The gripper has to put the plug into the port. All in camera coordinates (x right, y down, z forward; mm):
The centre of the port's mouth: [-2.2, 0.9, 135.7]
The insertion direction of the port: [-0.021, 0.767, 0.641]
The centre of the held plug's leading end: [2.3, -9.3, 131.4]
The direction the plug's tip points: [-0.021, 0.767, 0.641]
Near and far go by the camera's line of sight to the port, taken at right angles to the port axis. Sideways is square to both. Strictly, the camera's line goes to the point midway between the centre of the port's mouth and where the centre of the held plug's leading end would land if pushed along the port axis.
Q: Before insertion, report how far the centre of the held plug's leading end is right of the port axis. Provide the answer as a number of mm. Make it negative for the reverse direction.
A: 4.3

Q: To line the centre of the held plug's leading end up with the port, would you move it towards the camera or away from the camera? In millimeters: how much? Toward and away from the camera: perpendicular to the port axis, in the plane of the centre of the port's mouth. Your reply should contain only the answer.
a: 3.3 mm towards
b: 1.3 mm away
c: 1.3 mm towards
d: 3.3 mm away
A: a

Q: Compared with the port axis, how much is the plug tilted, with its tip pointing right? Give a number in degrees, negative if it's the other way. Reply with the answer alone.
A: 0
